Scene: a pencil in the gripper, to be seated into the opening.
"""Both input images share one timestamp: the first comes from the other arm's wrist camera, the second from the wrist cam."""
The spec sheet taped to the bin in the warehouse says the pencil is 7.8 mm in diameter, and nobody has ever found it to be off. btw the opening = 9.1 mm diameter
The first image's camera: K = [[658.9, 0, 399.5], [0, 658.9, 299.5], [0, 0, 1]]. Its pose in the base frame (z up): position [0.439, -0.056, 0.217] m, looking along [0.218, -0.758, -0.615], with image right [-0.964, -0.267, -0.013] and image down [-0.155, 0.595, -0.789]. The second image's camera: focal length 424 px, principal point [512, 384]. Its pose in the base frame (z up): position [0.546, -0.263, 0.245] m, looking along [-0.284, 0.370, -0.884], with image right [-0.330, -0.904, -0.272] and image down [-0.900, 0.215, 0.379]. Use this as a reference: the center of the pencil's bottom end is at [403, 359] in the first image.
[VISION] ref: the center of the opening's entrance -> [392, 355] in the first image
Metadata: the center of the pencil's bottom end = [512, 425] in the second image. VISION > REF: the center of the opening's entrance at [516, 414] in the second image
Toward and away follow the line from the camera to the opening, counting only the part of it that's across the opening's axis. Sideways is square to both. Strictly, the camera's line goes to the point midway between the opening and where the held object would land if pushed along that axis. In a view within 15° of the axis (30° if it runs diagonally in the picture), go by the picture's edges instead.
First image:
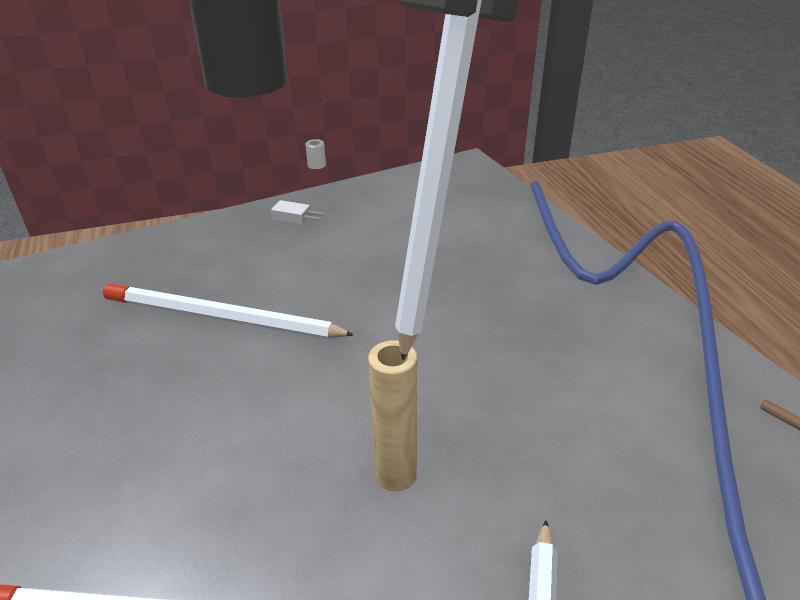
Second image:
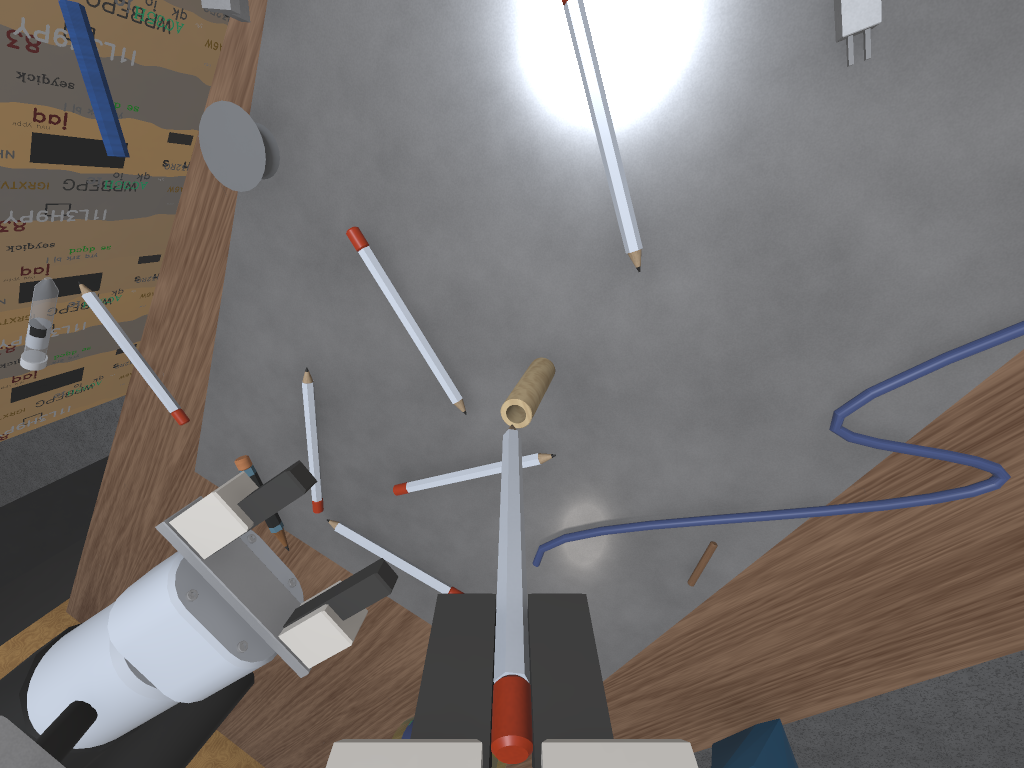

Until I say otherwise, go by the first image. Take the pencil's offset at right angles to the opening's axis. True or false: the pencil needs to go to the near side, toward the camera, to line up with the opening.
False
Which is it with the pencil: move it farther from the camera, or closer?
Move it farther from the camera, 3.8 mm.
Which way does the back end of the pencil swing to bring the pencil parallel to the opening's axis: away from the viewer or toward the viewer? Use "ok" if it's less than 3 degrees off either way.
Toward
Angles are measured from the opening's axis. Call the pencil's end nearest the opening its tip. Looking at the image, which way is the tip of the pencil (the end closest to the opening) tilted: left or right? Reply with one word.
left
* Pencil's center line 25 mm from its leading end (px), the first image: [416, 281]
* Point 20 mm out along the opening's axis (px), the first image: [391, 302]
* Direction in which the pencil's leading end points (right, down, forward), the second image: [0.00, -0.39, 0.92]
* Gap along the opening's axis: 1.9 mm
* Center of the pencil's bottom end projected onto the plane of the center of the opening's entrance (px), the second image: [513, 423]
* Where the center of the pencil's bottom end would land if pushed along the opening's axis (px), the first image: [403, 364]
